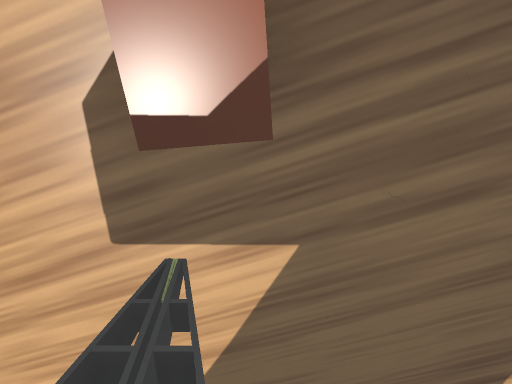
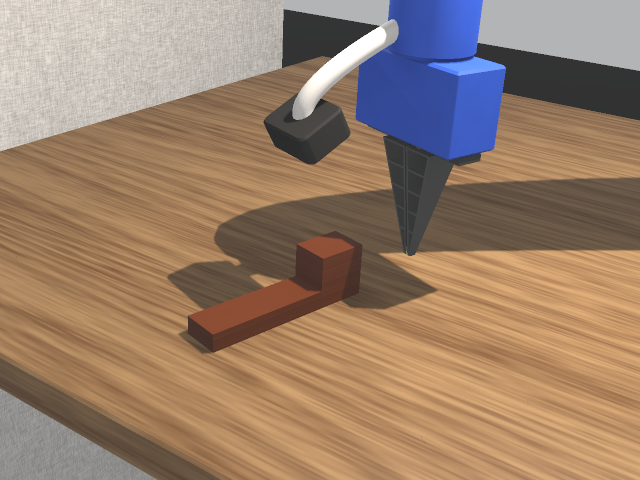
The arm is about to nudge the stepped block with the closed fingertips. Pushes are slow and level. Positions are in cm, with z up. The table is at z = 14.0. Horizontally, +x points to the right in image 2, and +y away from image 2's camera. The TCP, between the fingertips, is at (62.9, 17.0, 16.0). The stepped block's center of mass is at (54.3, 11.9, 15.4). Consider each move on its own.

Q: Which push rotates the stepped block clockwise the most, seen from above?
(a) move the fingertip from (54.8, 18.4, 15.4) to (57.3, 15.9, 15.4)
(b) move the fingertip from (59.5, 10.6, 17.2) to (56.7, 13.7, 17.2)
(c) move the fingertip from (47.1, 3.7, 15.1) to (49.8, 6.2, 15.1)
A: (a)

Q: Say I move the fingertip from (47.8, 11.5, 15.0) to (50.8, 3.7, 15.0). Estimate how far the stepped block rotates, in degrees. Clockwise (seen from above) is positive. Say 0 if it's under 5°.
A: -31

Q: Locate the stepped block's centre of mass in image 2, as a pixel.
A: (296, 288)

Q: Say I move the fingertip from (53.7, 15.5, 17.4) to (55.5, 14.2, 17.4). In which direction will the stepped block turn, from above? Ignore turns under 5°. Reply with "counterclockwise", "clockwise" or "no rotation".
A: clockwise

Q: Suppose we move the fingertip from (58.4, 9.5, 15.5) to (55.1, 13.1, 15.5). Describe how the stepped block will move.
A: It slides, and turns counterclockwise by about 20° (seen from above).

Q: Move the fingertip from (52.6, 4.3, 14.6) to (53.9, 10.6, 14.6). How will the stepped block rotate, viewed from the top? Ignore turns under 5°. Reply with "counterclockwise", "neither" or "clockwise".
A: clockwise
